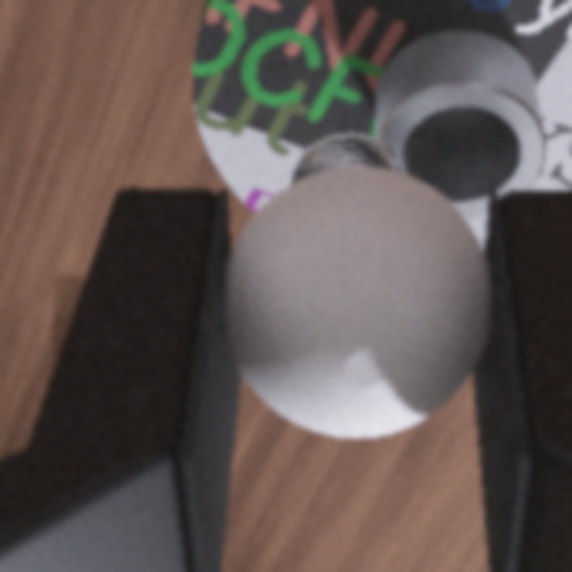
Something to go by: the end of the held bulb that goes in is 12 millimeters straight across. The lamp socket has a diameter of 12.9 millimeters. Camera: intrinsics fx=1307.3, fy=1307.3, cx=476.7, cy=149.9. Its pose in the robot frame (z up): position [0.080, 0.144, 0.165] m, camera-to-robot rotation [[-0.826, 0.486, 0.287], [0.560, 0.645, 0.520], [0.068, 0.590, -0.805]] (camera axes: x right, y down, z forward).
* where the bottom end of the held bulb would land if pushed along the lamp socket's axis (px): (348, 161)
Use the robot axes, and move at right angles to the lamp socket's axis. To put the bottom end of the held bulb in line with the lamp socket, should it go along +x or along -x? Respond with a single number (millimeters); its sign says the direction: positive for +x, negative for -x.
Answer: -10.2
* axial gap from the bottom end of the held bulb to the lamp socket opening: 3.6 mm
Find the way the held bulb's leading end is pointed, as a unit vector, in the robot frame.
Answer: [0.19, 0.17, -0.97]
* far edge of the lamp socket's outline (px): (462, 202)
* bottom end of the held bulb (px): (347, 181)
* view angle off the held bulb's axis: 23°
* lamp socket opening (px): (462, 155)
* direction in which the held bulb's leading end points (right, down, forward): [-0.13, -0.37, 0.92]
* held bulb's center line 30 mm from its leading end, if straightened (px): (343, 393)
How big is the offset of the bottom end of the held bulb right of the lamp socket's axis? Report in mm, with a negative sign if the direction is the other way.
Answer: -12.2
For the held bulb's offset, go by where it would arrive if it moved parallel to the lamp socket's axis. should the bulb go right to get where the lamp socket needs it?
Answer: yes
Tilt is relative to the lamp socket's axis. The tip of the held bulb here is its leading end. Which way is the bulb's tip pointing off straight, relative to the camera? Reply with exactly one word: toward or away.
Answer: away
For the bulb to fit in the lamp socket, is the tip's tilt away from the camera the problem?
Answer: Yes
